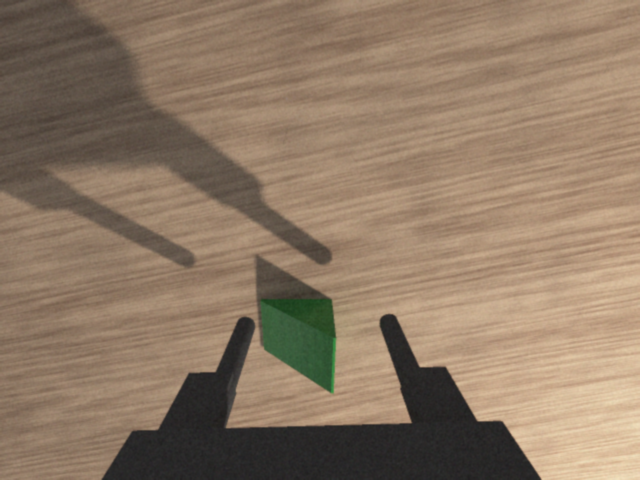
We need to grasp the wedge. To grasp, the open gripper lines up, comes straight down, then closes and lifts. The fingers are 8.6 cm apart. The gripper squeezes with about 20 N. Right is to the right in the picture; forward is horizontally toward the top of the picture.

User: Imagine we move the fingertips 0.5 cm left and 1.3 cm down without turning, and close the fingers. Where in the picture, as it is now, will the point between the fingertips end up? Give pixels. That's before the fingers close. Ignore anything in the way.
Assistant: (310, 311)

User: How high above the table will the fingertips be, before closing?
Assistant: 2.5 cm

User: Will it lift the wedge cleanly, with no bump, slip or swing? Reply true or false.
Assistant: false
